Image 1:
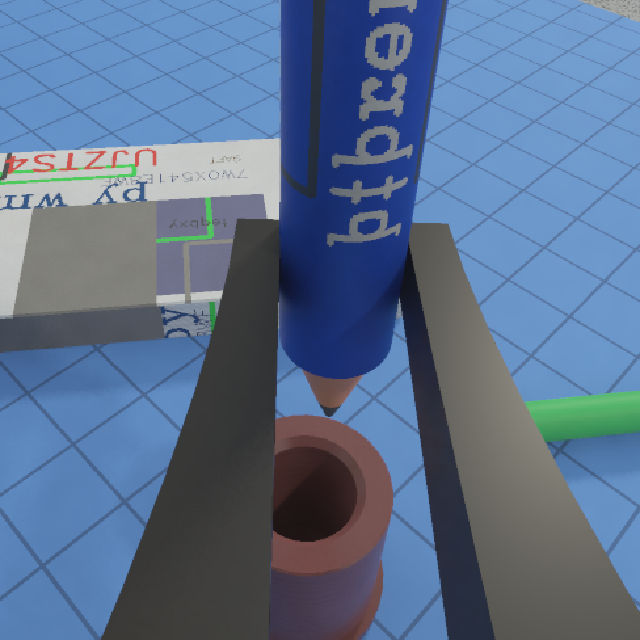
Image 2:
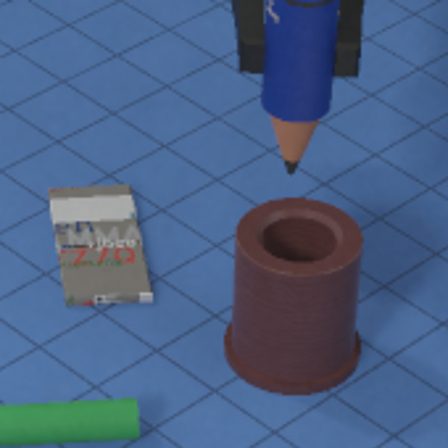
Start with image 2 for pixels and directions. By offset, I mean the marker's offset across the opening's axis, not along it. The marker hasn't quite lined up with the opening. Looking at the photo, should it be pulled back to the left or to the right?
It should be pulled back to the right.
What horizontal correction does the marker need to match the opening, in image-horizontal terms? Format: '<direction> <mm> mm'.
right 3.3 mm
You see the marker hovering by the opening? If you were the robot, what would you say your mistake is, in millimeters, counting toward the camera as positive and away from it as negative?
+2.5 mm
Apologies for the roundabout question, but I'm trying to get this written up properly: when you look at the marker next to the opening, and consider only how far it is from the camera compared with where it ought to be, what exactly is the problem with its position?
It's too close to the camera
